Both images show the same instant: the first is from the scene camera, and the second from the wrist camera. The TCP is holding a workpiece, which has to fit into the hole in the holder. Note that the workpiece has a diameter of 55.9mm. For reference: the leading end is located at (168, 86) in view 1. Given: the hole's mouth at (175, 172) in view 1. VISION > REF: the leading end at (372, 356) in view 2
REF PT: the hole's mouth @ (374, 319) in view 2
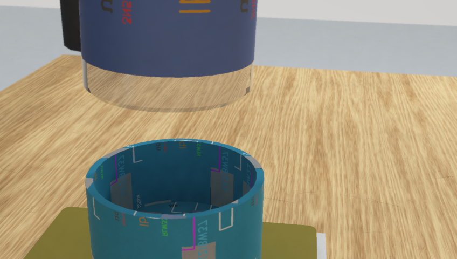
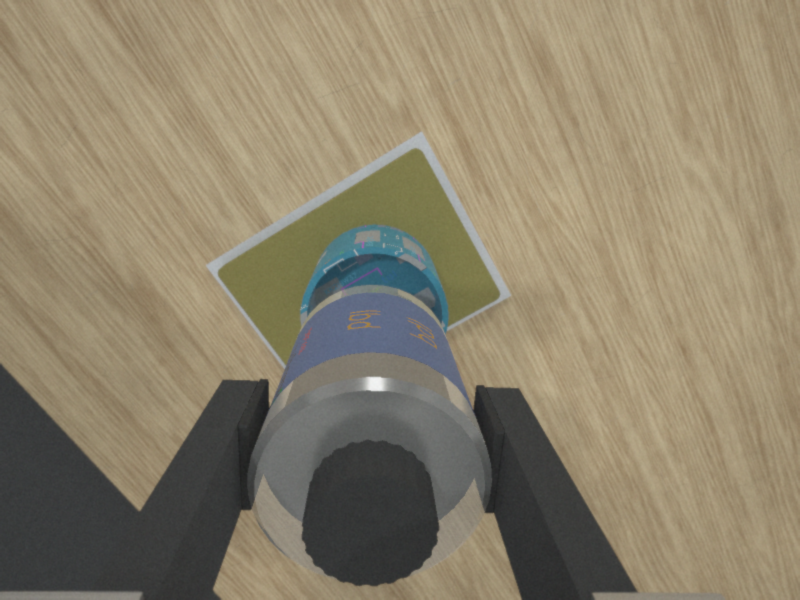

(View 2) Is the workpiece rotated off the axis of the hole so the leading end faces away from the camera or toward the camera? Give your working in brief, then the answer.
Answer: If it were straight, the workpiece would be seen about 26° from end-on
It's seen about 24° from end-on
Its rear end leans 26 - 24 = 2° toward the camera, so its leading end points away from the camera
So: Away
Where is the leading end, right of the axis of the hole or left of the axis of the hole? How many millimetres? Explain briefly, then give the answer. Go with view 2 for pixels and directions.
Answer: Leading end at (372, 356), hole at (374, 319)
Gap along the axis ≈ 32.5 mm
Pushed straight in, it lands at (373, 322)
Its miss has a component of 1.5 px left
Scale that way ≈ 2.33 px/mm
Offset = 1.5 / 2.33 = 0.6 mm
So: Left, 0.6 mm
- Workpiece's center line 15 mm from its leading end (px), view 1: (169, 42)
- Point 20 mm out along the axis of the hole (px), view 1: (174, 120)
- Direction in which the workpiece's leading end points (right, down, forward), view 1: [-0.04, 0.93, 0.36]
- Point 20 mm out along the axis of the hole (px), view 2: (374, 338)
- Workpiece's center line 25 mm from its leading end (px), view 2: (372, 388)
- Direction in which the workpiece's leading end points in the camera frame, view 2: [-0.05, -0.30, 0.95]
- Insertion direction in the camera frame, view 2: [-0.04, -0.34, 0.94]
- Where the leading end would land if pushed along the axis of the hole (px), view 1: (171, 174)
